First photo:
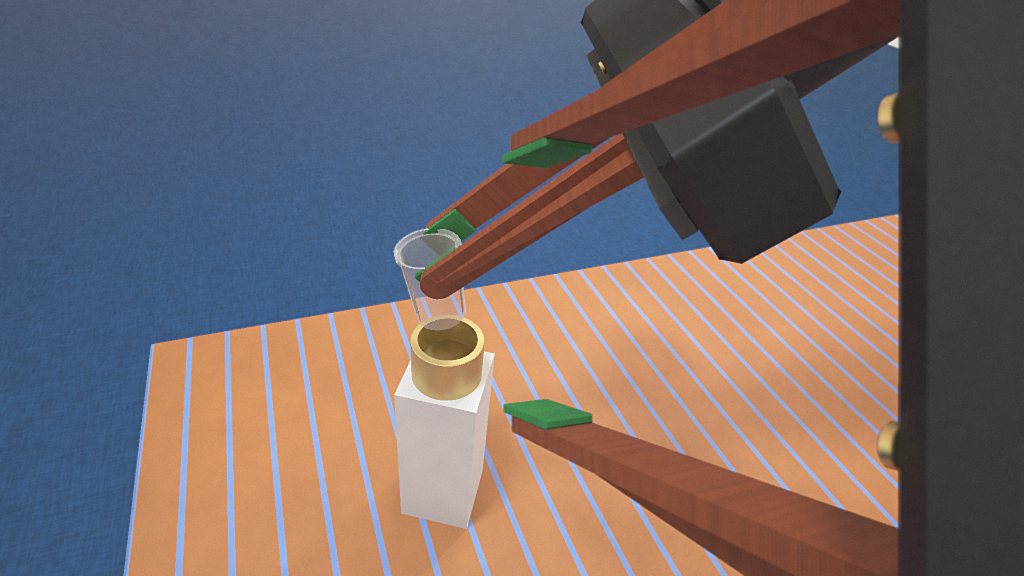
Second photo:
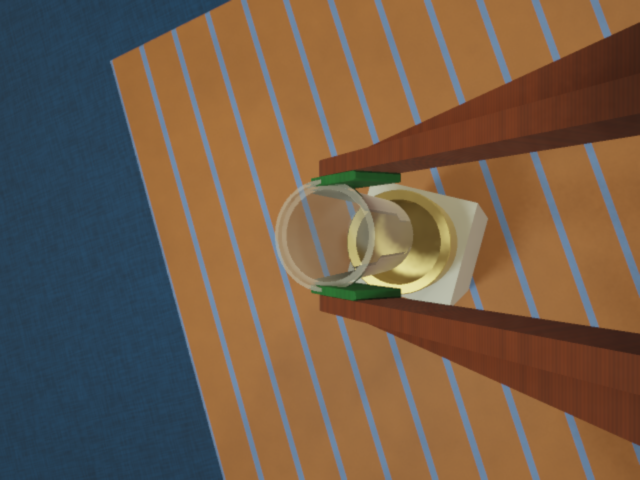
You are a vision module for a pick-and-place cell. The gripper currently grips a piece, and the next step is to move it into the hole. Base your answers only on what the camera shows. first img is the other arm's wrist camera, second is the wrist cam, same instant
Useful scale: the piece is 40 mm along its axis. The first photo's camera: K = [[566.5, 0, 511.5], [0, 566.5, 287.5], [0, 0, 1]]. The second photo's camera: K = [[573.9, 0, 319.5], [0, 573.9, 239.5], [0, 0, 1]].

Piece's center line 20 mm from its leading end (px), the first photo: (434, 281)

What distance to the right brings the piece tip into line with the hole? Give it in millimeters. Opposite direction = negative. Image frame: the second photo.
+3

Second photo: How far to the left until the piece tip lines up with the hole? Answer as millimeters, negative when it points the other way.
-3
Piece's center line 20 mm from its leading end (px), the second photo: (352, 235)
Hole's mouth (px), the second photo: (397, 242)
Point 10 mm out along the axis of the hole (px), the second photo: (391, 241)

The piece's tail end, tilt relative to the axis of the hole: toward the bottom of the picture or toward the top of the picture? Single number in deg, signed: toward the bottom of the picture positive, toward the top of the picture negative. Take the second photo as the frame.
+1
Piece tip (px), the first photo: (441, 312)
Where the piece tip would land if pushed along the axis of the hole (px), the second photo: (387, 236)
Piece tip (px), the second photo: (378, 235)
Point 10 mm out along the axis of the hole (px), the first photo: (448, 324)
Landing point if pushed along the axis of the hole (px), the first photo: (440, 335)
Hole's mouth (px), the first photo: (447, 338)
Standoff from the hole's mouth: 16 mm
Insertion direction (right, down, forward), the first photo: [-0.09, 0.78, 0.62]
